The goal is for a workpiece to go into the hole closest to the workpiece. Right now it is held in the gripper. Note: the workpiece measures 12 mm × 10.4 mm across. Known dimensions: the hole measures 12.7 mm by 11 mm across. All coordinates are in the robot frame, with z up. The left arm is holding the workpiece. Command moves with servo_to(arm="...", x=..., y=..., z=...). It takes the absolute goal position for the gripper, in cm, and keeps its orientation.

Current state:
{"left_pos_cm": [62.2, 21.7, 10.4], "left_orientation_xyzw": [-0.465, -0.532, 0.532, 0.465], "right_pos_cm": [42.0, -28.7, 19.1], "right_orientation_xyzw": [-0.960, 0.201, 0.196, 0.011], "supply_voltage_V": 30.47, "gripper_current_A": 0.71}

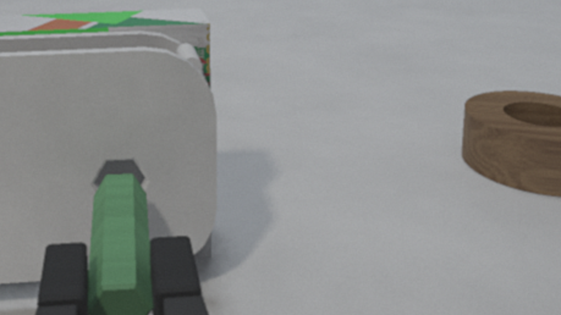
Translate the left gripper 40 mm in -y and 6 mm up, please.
servo_to(arm="left", x=62.2, y=17.7, z=11.0)
